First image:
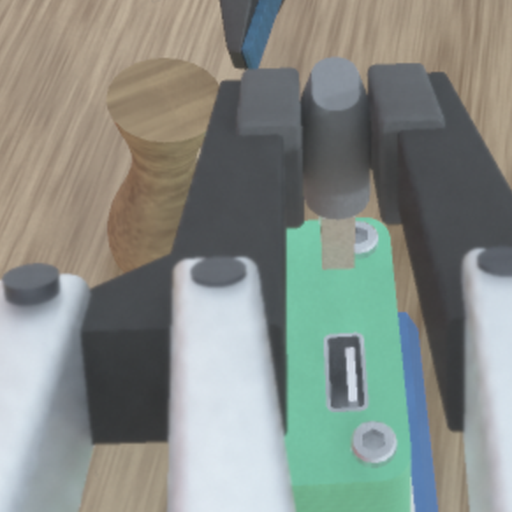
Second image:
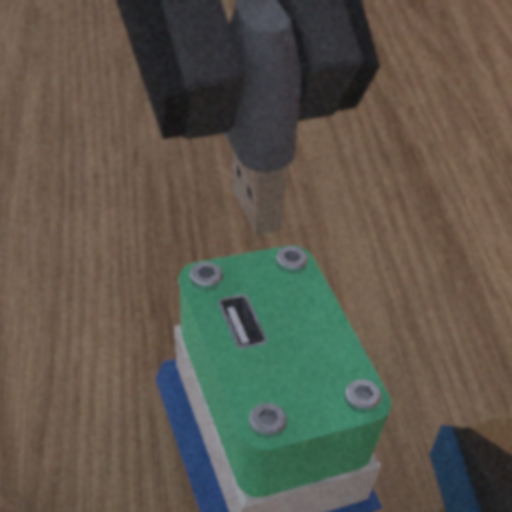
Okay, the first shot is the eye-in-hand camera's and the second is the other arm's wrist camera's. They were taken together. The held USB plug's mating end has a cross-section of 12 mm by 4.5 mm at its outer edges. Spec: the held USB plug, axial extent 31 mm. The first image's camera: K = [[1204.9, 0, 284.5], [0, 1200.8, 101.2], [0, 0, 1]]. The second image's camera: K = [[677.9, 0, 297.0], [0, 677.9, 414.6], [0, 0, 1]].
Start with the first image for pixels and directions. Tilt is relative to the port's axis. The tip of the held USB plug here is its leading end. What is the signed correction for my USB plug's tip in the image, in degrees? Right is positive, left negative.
2.3°
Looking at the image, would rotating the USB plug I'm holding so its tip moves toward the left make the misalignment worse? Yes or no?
Yes
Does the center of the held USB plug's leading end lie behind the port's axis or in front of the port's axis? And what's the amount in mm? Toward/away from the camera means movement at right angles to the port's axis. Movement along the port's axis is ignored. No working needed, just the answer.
Behind, 4 mm
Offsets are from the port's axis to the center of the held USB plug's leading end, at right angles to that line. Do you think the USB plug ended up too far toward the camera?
No
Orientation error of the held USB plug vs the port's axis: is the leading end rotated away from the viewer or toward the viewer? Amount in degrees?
0.0 degrees
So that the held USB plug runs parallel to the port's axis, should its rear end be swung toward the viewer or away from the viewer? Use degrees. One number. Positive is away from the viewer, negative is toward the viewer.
0.0
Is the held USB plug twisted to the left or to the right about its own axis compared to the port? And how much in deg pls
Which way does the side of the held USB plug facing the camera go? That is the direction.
0.0 degrees
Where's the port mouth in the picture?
x=345, y=371
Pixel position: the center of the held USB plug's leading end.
x=336, y=235
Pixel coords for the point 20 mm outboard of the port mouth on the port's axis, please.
x=340, y=299
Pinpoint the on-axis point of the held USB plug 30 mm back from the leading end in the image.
x=335, y=87
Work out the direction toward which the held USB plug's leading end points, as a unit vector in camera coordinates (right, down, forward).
[0.03, 0.69, 0.72]
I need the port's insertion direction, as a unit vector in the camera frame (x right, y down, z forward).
[0.08, 0.69, 0.72]
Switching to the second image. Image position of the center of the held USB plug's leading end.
x=256, y=209
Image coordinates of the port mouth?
x=242, y=320
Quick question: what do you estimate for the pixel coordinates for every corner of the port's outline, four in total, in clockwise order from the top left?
x=220, y=301, x=244, y=296, x=264, y=341, x=239, y=346
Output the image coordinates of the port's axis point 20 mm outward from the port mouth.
x=247, y=245
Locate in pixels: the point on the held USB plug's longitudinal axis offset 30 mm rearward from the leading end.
x=262, y=18
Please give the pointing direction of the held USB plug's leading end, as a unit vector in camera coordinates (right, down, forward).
[-0.07, 0.55, 0.83]
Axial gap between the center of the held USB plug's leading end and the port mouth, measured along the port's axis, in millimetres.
31 mm
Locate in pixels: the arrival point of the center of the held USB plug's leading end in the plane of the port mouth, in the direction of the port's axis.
x=247, y=333
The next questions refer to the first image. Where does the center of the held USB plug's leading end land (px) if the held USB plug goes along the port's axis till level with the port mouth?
x=344, y=352
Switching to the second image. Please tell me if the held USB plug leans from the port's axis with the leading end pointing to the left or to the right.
Right
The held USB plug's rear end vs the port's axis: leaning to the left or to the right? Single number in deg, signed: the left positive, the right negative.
2.2
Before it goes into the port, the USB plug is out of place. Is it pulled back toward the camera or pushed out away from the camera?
Pulled back
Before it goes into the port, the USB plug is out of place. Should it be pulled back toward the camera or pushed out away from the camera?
Pushed out
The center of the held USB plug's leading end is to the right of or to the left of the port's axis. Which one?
Right
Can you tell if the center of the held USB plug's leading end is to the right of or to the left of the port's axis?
Right
